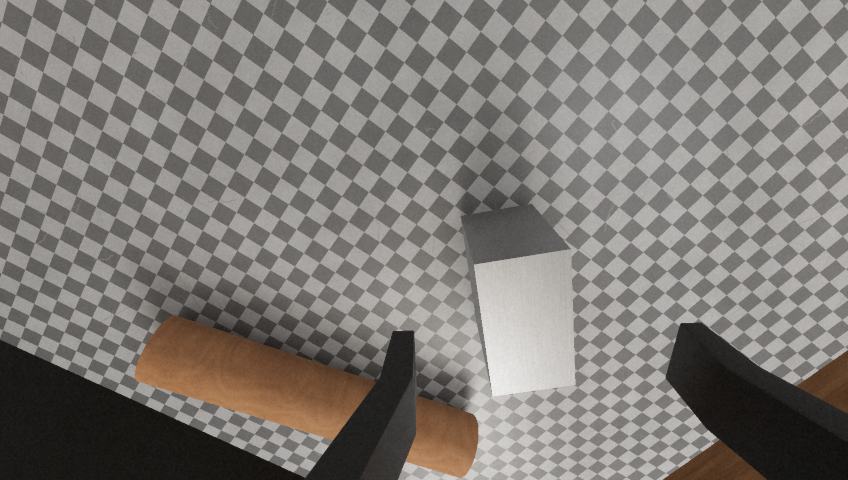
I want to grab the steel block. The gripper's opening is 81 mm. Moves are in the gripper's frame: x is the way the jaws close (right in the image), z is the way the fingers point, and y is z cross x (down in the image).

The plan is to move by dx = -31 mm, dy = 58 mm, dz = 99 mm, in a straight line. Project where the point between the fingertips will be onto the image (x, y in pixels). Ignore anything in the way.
(437, 324)

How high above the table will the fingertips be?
-9 mm

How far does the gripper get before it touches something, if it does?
About 54 mm

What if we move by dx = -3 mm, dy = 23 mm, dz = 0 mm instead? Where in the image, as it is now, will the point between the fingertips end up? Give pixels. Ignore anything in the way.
(529, 409)
